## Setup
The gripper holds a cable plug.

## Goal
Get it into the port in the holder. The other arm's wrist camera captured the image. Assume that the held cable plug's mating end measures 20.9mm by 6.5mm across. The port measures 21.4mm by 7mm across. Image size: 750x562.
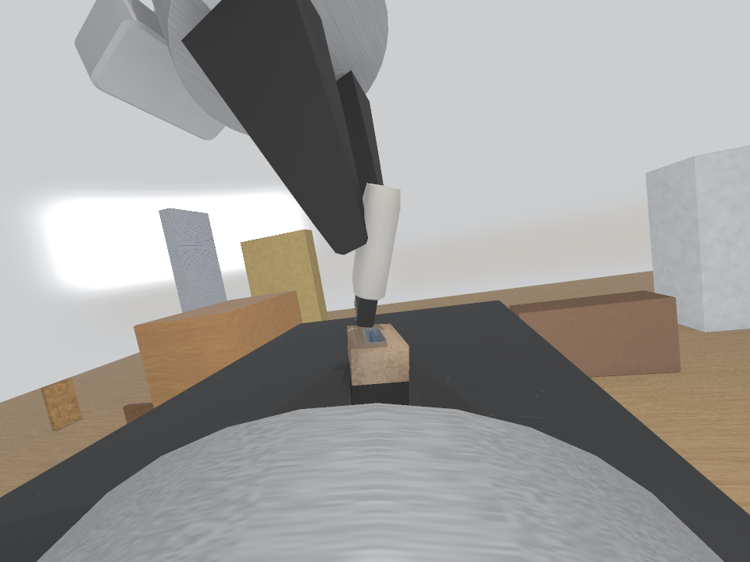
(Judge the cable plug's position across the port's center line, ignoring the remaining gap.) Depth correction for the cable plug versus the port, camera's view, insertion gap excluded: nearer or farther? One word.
farther

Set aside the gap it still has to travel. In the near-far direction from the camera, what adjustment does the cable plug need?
Move it farther from the camera.

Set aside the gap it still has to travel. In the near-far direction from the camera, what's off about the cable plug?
It's too near the camera.

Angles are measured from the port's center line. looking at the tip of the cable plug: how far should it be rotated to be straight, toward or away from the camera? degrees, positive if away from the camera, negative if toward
-16°

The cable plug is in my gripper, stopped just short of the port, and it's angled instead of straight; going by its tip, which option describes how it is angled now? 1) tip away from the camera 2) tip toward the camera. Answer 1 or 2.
1

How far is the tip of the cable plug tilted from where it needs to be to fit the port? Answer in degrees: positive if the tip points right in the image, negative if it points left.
-9°

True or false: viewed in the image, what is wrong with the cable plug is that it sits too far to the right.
False

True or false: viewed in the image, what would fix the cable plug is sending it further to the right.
True

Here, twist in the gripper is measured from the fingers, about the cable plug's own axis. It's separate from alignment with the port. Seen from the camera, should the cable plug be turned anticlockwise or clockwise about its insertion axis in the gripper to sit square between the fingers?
Clockwise

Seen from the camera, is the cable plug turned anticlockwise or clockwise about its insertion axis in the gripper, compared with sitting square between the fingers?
Anticlockwise
